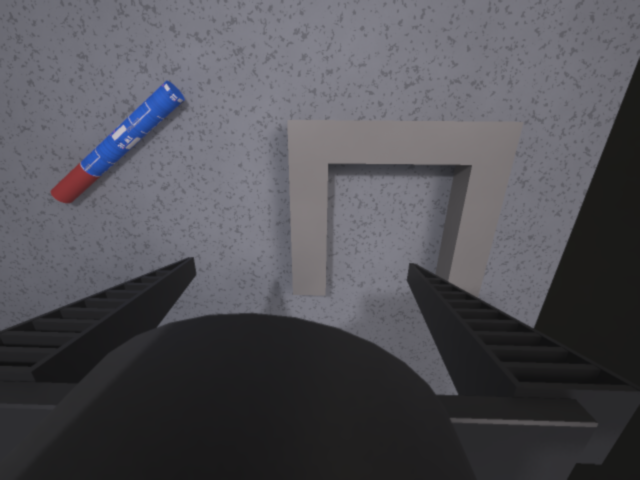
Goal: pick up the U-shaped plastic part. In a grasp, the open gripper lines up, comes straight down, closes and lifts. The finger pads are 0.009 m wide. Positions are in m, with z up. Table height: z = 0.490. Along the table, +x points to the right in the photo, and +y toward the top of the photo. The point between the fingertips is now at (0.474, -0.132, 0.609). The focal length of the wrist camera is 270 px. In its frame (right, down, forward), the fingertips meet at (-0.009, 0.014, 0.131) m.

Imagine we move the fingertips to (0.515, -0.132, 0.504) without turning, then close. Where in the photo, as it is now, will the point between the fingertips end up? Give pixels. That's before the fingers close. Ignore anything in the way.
(360, 211)

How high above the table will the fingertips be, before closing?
0.014 m

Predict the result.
A finger hits the U-shaped plastic part on the way in.

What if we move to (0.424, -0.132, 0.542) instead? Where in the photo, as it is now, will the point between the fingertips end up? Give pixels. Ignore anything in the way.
(239, 224)

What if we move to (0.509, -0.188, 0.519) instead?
(350, 278)

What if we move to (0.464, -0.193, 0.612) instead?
(285, 368)

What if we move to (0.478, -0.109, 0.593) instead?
(310, 214)

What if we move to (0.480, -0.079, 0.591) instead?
(313, 152)

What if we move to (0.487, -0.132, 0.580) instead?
(328, 245)

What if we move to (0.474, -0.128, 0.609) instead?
(299, 261)

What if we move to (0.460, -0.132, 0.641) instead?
(257, 306)
